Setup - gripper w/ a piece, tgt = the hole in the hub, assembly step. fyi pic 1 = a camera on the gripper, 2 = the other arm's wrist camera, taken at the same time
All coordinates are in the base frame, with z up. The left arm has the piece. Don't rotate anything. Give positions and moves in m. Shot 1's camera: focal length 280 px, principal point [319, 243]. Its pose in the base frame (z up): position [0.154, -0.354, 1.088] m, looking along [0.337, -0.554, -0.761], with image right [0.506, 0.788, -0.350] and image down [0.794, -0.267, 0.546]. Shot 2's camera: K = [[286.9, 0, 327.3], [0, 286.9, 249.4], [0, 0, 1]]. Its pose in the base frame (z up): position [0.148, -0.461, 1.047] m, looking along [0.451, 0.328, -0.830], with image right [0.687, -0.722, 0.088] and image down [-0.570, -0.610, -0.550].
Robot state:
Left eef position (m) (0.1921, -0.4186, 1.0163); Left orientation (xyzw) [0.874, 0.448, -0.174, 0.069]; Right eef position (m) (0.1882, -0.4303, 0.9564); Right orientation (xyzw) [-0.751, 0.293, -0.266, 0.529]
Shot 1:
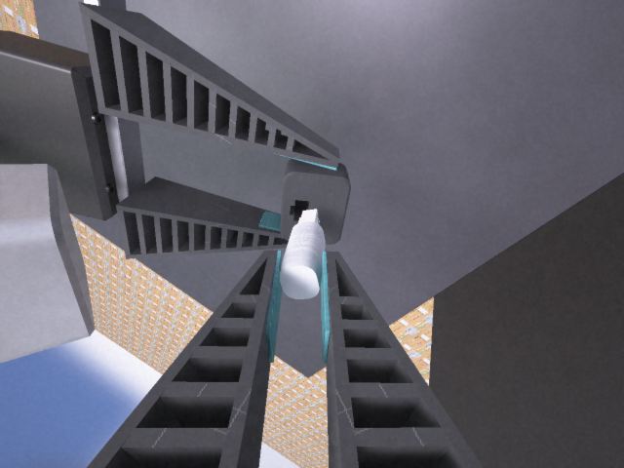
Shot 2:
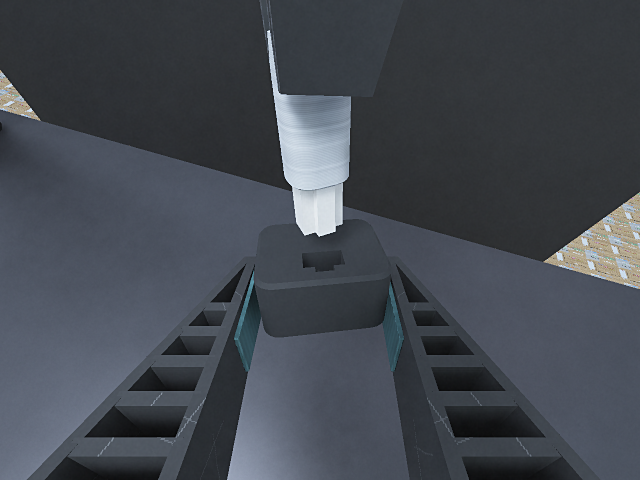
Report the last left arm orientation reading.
[0.874, 0.448, -0.174, 0.069]
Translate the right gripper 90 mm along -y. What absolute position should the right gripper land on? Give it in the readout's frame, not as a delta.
(0.1882, -0.5203, 0.9564)
